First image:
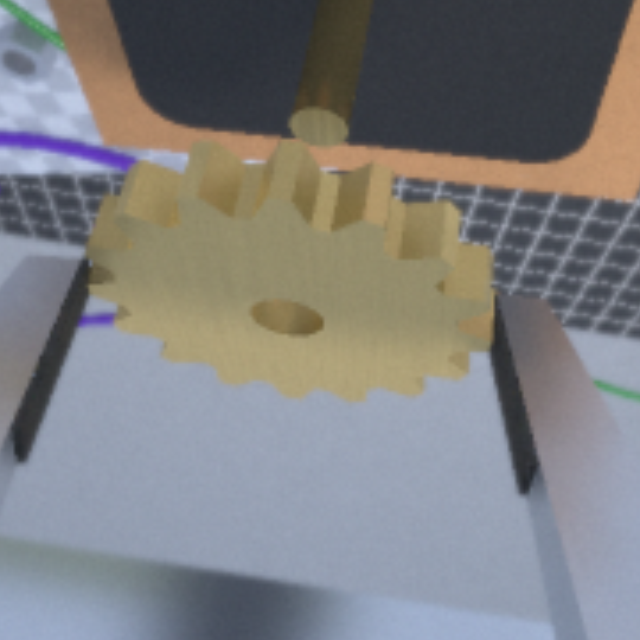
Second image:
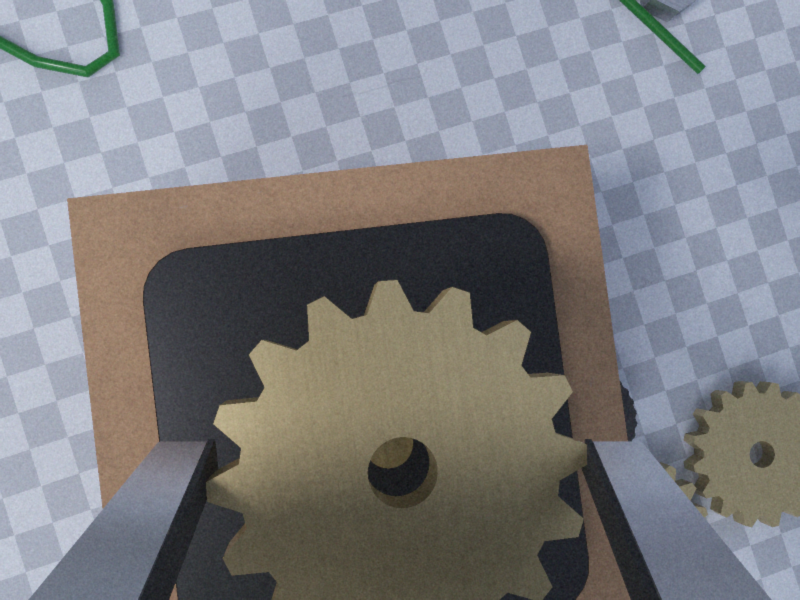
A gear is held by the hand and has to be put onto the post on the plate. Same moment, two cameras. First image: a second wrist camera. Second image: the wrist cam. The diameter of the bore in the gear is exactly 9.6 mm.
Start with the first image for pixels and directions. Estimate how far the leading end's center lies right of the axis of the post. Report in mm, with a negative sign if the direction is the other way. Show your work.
Leading end at (297, 267), post at (319, 128)
Gap along the axis ≈ 23.5 mm
Pushed straight on, it lands at (325, 132)
Its miss has a component of 7.0 px right
Scale that way ≈ 6.86 px/mm
Offset = 7.0 / 6.86 = 1.0 mm
Final answer: +1.0
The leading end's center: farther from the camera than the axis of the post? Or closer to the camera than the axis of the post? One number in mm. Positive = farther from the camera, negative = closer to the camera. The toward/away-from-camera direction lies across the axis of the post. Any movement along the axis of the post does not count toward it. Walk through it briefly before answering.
Leading end at (297, 267), post at (319, 128)
Gap along the axis ≈ 23.5 mm
Pushed straight on, it lands at (325, 132)
Its miss has a component of 2.0 px farther from the camera
Scale that way ≈ 4.37 px/mm
Offset = 2.0 / 4.37 = 0.5 mm
Final answer: +0.5
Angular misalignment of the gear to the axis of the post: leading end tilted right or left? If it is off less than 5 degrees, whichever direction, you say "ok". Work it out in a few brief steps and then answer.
Leading end at (297, 267)
10 mm back along its center line: (284, 333)
If it were straight, that would be at (284, 333)
The difference has a component of 0.0 px right
At about 7.86 px/mm, that's 0.0 / 7.86 = 0.0 mm
Its rear end leans asin(0.0 / 10) = 0° that way
Final answer: ok
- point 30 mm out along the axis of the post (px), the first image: (281, 306)
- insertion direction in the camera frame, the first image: [0.13, -0.85, 0.51]
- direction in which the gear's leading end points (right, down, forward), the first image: [0.13, -0.85, 0.51]
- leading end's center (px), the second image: (396, 463)
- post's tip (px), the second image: (388, 443)
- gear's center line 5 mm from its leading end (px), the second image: (400, 469)
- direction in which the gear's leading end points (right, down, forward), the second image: [-0.11, 0.04, 0.99]
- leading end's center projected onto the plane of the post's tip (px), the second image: (383, 440)
